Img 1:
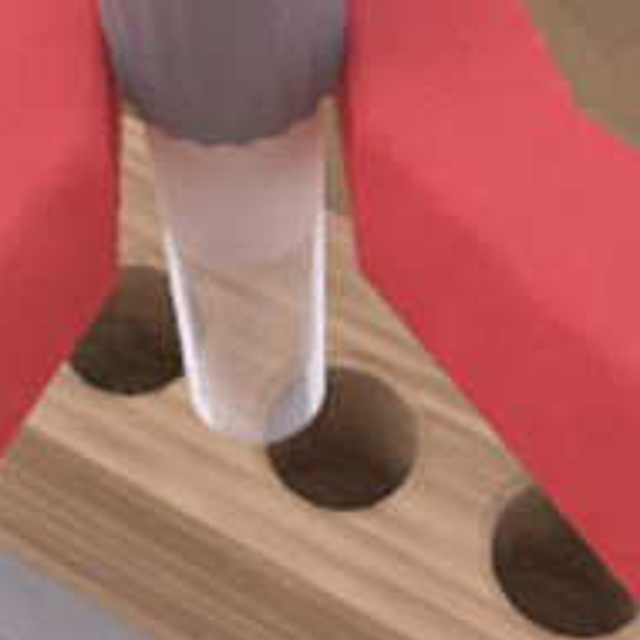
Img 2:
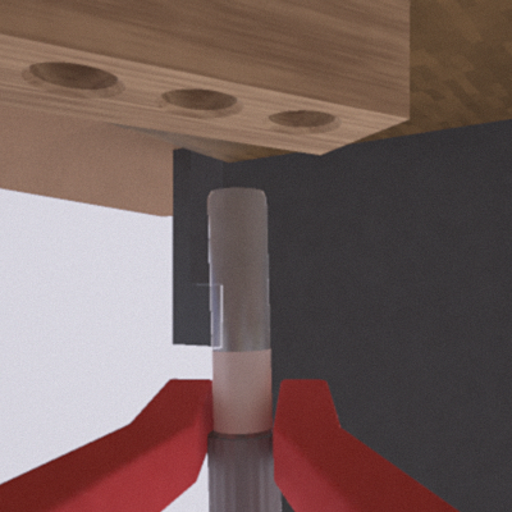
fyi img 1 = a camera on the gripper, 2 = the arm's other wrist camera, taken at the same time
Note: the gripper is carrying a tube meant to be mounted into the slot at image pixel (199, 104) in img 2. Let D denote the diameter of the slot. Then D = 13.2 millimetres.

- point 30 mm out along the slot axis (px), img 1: (356, 254)
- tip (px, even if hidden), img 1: (257, 386)
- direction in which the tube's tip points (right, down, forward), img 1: [0.08, 0.57, 0.82]
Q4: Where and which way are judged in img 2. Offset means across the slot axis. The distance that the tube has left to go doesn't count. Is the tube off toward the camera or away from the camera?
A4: toward the camera
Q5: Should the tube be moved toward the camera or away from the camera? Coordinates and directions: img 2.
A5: away from the camera
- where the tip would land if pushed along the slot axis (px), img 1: (259, 469)
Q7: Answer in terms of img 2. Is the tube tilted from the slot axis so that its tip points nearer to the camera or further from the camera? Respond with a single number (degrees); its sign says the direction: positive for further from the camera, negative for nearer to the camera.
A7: 0
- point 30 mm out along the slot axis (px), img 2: (199, 274)
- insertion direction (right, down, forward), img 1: [0.05, 0.56, 0.83]
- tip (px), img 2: (237, 192)
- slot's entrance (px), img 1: (341, 431)
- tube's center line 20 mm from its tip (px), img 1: (245, 252)
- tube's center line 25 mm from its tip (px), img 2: (240, 338)
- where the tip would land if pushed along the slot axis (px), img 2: (237, 98)
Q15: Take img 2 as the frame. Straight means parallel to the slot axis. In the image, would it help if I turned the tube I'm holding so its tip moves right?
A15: Yes
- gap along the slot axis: 16.2 mm
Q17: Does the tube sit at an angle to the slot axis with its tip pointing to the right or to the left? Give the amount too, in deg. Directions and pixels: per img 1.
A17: 2° right
